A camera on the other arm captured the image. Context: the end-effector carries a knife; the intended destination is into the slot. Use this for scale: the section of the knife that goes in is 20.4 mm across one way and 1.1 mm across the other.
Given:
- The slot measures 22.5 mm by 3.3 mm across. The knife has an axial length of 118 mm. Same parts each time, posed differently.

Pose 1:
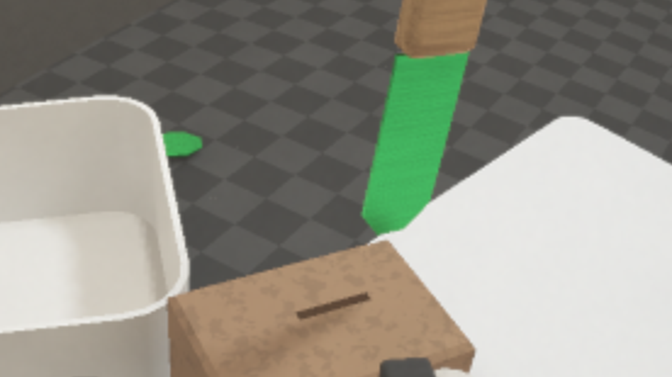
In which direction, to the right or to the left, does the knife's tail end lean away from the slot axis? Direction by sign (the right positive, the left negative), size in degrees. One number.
3
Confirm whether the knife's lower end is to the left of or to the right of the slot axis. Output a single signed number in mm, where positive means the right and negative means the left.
12
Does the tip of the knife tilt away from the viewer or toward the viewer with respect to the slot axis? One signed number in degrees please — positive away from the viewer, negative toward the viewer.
1
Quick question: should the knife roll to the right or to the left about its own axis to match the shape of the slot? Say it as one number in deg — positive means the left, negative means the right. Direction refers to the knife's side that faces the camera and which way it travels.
0
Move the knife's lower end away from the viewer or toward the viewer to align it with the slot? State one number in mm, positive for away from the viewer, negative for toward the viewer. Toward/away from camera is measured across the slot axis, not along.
-8
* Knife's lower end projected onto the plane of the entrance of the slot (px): (379, 292)

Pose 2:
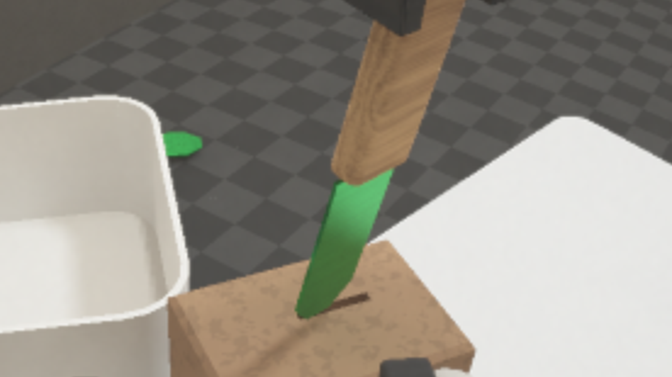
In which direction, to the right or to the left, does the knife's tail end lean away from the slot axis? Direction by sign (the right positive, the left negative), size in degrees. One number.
8
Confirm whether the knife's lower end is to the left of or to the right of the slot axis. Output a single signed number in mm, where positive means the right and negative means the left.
-4
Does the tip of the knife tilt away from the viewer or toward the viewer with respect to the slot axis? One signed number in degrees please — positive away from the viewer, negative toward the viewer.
8
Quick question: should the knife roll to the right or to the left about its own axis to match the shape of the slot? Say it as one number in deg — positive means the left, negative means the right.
17
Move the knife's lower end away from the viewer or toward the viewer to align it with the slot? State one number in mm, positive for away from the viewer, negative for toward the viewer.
6
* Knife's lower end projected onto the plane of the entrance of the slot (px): (316, 318)

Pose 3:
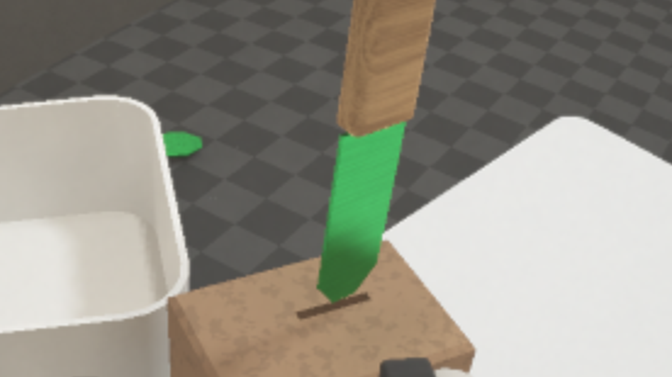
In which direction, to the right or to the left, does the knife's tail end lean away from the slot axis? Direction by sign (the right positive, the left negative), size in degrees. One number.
2
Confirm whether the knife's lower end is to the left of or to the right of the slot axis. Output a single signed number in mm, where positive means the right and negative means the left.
2
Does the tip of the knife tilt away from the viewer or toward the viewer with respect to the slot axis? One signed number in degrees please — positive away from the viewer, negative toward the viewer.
0
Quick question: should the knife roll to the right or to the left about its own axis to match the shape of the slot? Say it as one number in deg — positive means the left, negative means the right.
12
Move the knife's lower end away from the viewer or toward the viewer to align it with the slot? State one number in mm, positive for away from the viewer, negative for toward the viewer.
2
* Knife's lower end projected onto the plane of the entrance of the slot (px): (341, 311)

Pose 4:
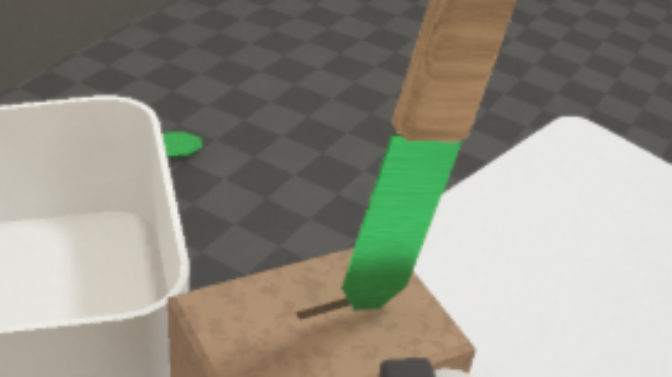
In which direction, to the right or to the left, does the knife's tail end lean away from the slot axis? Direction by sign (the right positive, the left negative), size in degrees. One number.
8
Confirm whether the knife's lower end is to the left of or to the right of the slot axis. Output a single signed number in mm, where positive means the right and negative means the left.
9
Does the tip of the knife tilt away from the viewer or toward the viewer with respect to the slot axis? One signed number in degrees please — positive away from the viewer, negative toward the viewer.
-5
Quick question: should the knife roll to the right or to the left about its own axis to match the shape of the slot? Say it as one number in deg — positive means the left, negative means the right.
-5
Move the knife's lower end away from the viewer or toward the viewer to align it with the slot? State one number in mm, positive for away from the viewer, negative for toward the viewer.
0
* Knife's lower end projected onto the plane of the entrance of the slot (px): (366, 311)

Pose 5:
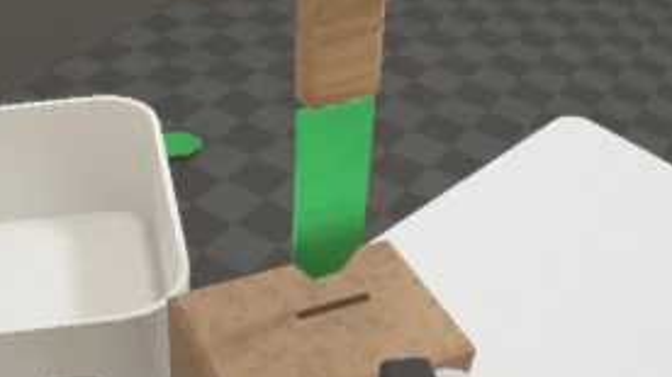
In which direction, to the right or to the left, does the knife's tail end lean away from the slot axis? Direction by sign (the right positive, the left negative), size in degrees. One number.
-2
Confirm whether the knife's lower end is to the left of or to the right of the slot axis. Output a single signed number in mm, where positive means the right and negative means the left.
-3
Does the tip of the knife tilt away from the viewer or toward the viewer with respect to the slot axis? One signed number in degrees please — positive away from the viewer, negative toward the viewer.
1
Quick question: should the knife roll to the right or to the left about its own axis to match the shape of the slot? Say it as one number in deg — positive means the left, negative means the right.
1
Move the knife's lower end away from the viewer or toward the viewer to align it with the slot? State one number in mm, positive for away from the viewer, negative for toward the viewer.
-1
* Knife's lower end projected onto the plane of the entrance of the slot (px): (323, 302)

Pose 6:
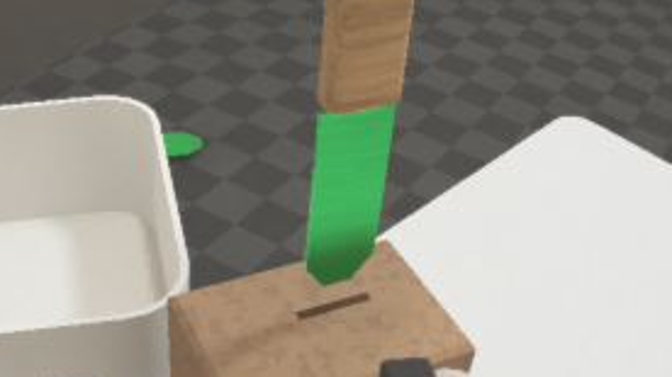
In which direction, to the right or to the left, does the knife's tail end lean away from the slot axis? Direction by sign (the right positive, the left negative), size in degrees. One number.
0
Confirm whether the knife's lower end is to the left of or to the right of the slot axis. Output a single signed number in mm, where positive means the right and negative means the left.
0
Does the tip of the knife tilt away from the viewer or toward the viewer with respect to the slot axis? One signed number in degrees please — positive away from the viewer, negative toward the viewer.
0
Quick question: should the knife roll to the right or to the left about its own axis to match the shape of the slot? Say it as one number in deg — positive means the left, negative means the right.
0
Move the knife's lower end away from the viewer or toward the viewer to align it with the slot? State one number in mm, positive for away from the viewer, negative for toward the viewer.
0
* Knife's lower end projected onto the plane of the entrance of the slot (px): (333, 305)

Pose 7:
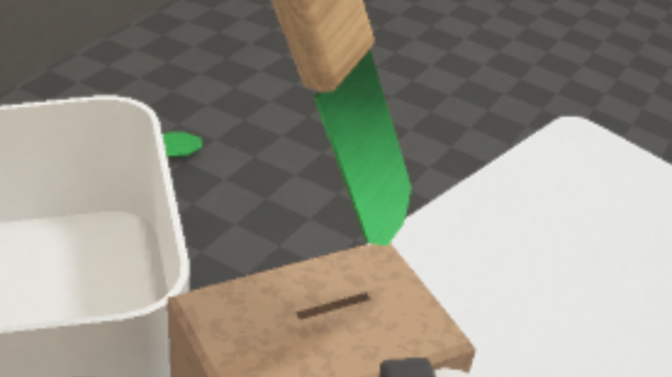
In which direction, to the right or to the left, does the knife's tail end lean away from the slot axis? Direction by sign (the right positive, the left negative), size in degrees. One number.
-18
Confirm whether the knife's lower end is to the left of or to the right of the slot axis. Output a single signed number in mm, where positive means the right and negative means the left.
14
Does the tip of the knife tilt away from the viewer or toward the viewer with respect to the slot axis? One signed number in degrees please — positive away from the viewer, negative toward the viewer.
12
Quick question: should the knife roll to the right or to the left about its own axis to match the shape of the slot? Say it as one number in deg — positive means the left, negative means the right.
28
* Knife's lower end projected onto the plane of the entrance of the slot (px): (381, 310)

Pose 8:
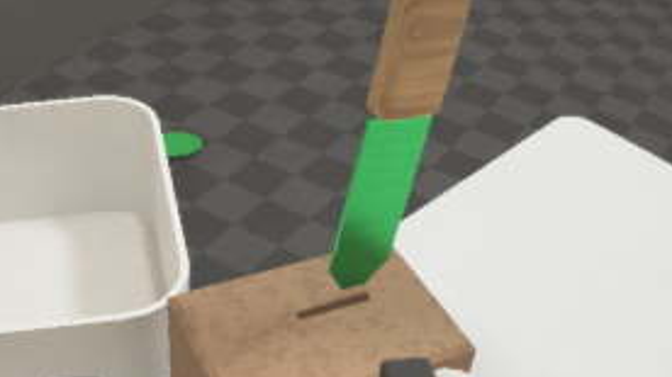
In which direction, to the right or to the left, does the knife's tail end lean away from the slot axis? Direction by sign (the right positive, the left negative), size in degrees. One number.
6
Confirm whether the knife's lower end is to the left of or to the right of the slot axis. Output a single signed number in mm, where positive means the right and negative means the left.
5
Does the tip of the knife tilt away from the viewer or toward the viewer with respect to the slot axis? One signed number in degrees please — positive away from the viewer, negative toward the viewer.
-4
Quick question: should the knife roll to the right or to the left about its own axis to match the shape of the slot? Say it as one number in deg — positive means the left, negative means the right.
6
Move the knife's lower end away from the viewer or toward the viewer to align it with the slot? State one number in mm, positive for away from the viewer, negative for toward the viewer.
-7
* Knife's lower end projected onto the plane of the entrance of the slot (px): (351, 292)
